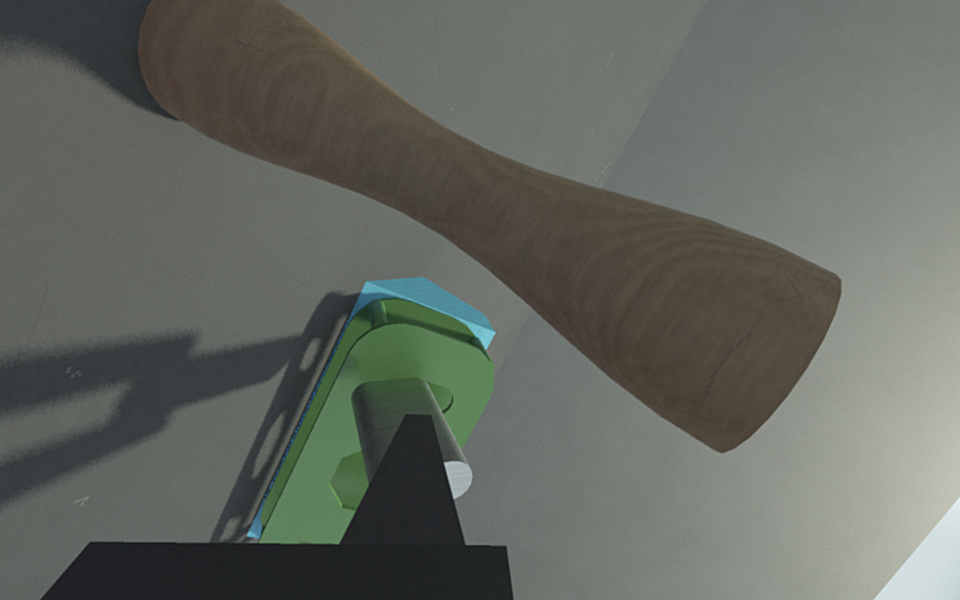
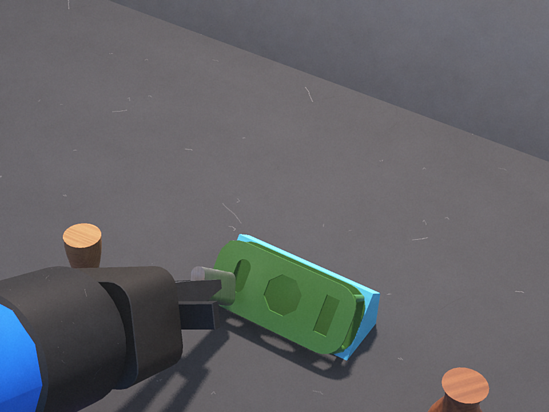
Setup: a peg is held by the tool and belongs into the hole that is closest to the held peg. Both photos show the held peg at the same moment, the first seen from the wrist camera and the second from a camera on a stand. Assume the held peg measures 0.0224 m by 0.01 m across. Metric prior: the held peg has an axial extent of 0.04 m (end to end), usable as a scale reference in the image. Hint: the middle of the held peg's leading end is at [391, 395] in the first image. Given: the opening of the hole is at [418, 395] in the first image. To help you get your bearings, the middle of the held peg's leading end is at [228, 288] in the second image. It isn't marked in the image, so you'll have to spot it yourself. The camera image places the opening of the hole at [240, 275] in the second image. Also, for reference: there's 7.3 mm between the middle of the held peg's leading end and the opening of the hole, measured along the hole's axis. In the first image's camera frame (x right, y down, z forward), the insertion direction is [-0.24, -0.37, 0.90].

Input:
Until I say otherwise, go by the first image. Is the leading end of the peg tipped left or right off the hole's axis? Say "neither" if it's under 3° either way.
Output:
left
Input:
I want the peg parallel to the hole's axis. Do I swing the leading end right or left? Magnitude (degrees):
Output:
5° right
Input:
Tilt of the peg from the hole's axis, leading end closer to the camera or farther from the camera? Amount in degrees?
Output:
2° farther
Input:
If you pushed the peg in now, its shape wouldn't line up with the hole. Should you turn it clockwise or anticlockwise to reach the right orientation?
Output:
Turn it clockwise.
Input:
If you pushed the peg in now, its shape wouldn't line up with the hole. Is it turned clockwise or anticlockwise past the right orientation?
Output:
It's turned anticlockwise past it.
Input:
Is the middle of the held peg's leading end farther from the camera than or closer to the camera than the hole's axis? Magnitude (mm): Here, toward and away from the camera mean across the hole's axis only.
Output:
6.7 mm closer
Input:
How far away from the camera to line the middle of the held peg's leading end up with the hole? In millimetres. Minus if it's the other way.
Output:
6.7
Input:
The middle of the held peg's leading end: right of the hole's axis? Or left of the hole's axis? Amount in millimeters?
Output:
7.6 mm left
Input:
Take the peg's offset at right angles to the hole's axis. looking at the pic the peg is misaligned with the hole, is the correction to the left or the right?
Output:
to the right
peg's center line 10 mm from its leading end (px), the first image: [397, 413]
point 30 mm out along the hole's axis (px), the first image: [433, 458]
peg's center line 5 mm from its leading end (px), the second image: [225, 288]
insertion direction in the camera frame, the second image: [0.40, 0.07, 0.91]
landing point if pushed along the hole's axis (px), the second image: [233, 288]
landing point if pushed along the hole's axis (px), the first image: [389, 382]
